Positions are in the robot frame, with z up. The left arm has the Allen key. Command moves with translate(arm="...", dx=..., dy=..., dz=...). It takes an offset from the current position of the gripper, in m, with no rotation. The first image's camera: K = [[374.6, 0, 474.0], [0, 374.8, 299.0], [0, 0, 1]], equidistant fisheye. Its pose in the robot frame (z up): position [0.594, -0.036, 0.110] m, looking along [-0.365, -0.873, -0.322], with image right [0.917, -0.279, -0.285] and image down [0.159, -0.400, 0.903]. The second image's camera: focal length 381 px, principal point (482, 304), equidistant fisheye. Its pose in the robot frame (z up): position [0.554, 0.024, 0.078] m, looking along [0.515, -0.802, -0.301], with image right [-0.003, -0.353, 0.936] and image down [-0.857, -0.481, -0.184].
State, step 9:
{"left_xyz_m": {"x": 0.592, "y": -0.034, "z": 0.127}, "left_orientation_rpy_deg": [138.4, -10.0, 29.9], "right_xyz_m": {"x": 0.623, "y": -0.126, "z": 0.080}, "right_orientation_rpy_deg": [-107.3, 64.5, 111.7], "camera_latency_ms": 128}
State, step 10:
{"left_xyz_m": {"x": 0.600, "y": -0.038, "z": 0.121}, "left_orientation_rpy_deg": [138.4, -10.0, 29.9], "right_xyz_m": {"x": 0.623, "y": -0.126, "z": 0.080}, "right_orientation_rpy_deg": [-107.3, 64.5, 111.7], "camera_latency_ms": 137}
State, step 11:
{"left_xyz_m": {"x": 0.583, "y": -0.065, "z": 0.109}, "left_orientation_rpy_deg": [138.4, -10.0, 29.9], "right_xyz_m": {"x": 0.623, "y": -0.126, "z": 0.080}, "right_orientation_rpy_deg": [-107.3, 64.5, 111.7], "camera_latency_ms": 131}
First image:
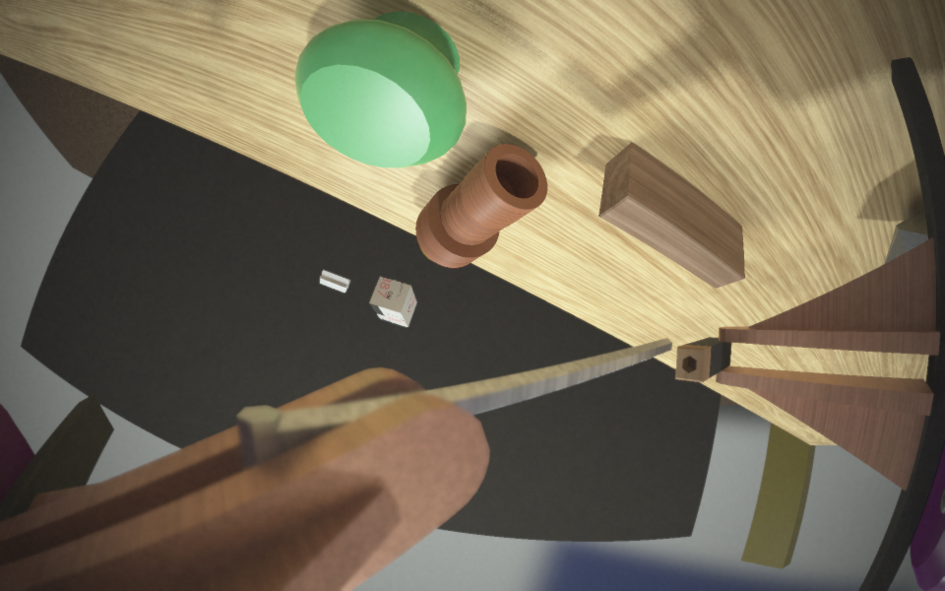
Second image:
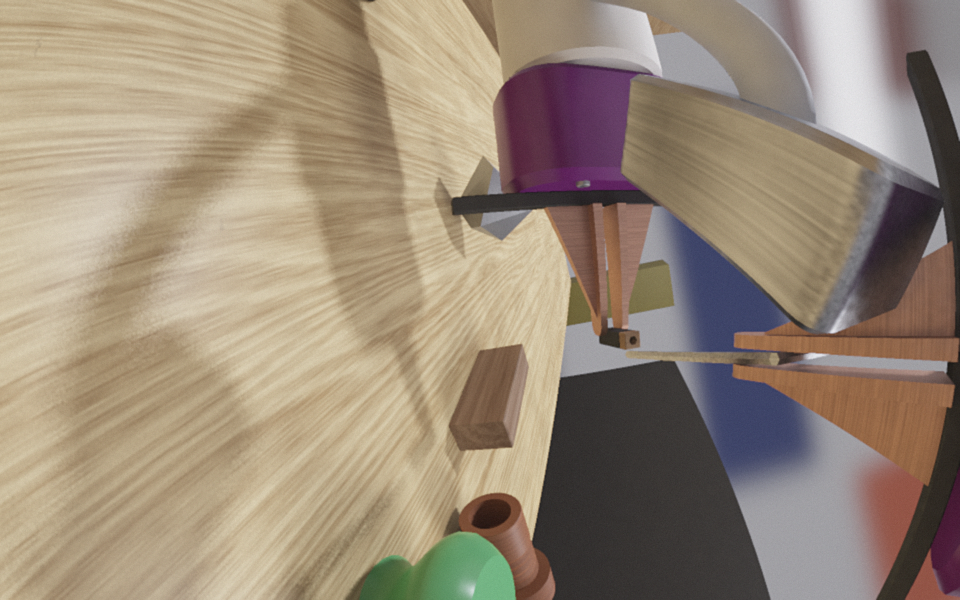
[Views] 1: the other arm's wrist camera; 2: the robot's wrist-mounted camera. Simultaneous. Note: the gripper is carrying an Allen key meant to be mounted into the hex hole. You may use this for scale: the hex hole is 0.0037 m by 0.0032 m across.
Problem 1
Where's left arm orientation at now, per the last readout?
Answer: [138.4, -10.0, 29.9]

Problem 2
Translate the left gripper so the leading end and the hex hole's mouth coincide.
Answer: translate(arm="left", dx=0.006, dy=-0.001, dz=0.003)
